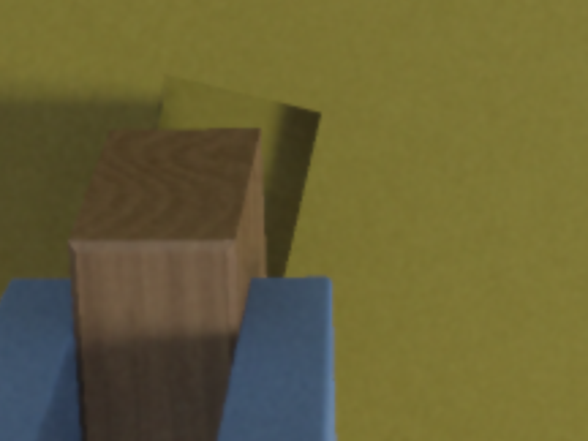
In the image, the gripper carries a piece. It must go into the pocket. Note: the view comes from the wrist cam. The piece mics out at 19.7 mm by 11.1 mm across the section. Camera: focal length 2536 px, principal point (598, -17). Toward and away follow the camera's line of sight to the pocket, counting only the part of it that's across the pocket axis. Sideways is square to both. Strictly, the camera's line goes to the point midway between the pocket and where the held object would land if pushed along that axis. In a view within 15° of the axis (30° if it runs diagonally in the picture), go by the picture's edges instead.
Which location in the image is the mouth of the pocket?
(217, 211)
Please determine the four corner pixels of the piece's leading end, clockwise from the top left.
(119, 133), (254, 132), (262, 357), (131, 358)
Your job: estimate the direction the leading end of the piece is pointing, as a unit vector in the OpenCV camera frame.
[-0.04, -0.33, 0.94]
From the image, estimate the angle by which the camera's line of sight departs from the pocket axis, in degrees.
30
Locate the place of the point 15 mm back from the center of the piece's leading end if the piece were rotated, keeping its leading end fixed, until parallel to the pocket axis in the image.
(149, 350)
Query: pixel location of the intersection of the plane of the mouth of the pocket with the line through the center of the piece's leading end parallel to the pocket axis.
(206, 212)
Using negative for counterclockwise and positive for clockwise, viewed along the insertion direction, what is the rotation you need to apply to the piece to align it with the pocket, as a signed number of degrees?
+13°
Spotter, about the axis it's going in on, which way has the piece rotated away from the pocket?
Counterclockwise
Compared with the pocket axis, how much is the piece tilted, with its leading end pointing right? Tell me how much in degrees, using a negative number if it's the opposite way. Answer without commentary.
-3
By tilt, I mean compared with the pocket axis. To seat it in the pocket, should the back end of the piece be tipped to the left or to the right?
left
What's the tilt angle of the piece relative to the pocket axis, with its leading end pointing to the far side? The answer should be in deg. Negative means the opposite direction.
5
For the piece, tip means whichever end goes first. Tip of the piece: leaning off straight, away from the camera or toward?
Away
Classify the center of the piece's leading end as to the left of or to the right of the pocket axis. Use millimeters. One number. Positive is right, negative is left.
-1
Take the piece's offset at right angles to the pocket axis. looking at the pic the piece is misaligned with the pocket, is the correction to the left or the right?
to the right
